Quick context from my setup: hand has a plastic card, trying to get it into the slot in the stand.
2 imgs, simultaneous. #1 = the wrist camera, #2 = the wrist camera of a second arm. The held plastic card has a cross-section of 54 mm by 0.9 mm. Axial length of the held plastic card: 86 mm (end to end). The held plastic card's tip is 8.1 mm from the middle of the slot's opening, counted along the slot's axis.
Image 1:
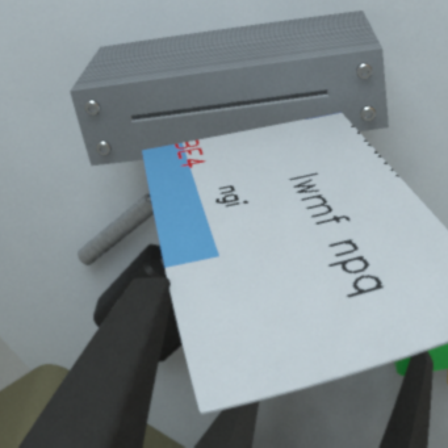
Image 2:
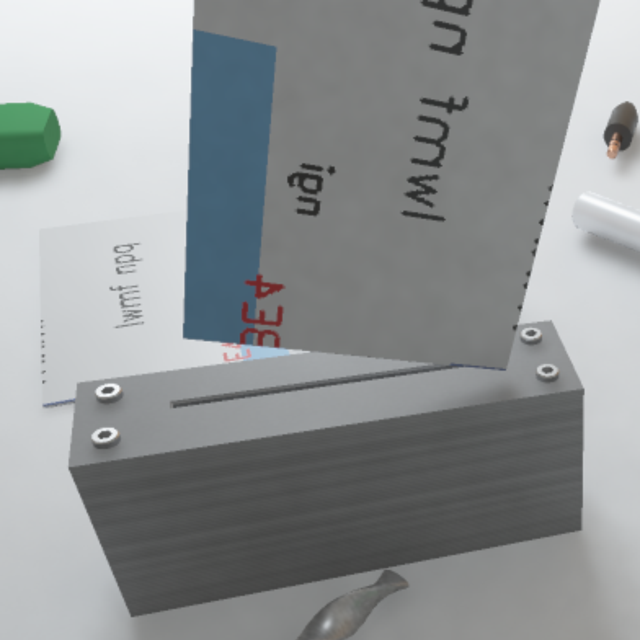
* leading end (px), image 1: [244, 132]
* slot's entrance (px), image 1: [227, 106]
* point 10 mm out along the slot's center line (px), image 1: [225, 122]
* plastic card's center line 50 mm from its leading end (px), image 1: [301, 239]
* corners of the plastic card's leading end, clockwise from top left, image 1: [147, 149], [336, 112], [336, 115], [147, 152]
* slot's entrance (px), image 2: [334, 381]
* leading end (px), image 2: [353, 355]
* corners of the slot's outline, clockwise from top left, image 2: [178, 401], [477, 359], [478, 363], [178, 405]
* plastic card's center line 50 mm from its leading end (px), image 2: [396, 70]
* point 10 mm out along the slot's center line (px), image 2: [325, 335]
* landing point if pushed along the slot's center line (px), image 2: [360, 392]
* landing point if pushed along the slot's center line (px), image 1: [244, 118]

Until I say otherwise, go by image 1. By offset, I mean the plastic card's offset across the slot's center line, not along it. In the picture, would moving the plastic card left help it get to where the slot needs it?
Yes

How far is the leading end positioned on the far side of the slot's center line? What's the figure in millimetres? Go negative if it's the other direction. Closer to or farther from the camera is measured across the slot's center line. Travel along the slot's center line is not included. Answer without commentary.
3

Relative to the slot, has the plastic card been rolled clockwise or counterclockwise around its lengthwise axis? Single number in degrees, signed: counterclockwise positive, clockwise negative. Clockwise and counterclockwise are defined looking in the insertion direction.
-3

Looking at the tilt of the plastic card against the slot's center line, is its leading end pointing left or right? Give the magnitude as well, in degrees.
left, 14°

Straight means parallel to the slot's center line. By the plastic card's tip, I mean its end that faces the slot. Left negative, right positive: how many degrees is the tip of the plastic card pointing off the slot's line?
-14°

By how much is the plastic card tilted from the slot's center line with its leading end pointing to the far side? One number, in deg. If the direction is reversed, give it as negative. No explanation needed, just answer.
3

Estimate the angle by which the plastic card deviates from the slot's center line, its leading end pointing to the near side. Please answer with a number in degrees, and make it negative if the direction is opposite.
-3

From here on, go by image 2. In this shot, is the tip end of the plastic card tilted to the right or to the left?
It's tilted to the left.

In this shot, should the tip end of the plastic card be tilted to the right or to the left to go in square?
It should be tilted to the right.
